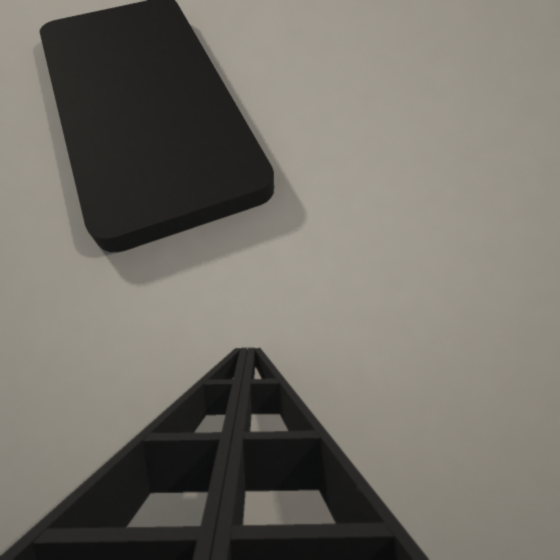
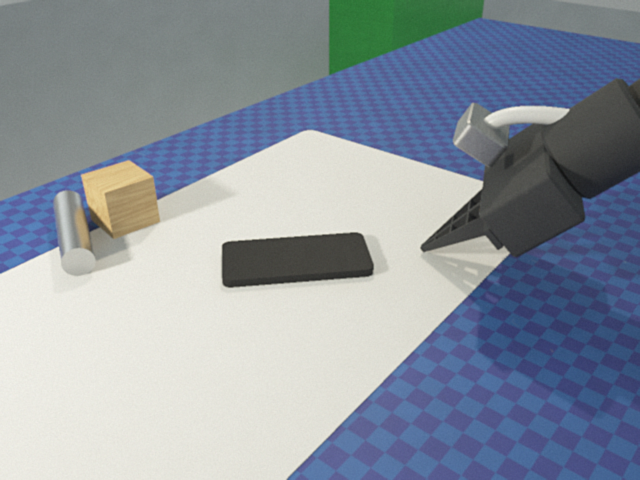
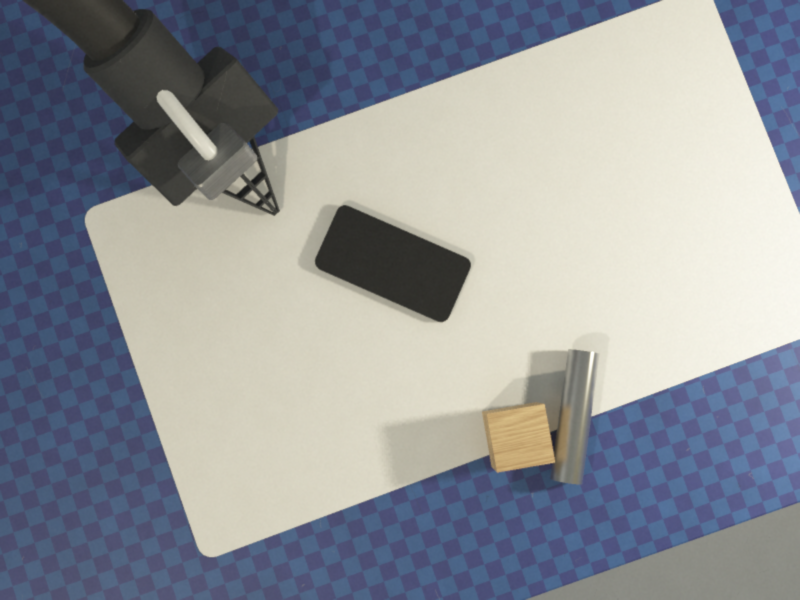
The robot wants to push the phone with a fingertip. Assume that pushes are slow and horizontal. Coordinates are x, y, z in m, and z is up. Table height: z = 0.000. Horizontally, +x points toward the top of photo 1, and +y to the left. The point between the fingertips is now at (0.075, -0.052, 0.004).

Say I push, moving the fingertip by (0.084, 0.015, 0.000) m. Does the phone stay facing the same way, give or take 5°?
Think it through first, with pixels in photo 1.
The push goes from (248, 356) to (218, 144).
In photo 1, it goes mostly up.
The center of mass is at (143, 99).
The push's line passes right of the center of mass.
Pushing up, right of the center of mass, turns it counterclockwise.
Answer: No.

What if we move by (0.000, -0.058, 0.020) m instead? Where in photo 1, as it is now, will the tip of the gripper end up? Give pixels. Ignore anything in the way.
(490, 329)

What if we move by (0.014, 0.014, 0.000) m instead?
(204, 311)

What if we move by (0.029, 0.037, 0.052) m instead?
(48, 132)
